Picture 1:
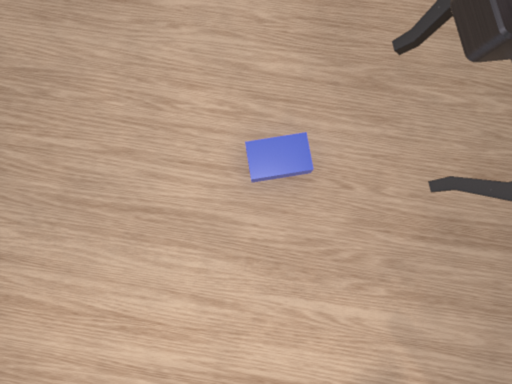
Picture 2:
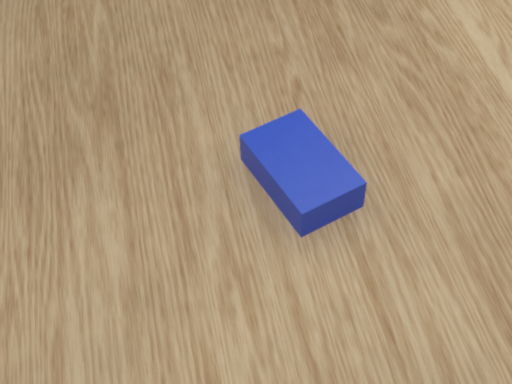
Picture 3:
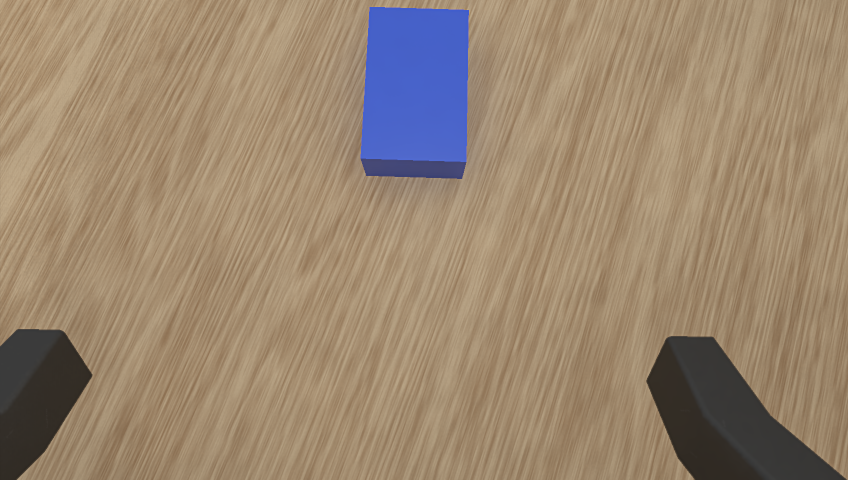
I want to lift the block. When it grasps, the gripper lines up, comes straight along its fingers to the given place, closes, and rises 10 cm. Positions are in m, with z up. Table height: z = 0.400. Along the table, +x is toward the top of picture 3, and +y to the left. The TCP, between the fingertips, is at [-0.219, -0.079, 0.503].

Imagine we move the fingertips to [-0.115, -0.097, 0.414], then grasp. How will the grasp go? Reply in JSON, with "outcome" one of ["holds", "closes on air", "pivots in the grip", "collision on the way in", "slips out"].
{"outcome": "holds"}

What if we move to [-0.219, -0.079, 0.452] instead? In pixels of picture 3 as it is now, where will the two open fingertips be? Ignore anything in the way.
[198, 349] and [574, 353]

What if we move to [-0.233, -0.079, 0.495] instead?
[96, 428] and [643, 433]

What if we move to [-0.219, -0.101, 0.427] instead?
[295, 348] and [618, 352]

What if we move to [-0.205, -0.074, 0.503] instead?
[61, 285] and [622, 291]
